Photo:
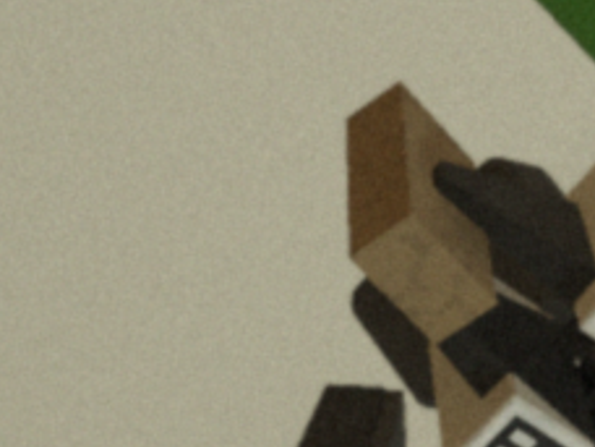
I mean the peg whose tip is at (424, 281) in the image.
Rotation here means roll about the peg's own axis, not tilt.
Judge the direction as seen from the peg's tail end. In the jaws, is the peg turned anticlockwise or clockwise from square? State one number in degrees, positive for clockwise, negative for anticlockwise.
-12
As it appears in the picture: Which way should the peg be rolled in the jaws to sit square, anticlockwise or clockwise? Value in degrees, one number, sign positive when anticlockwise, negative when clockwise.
+12
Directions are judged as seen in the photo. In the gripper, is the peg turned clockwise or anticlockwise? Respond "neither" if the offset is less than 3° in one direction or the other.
Clockwise
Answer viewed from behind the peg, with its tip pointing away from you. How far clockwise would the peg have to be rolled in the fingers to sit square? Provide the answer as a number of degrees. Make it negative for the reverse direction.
+12
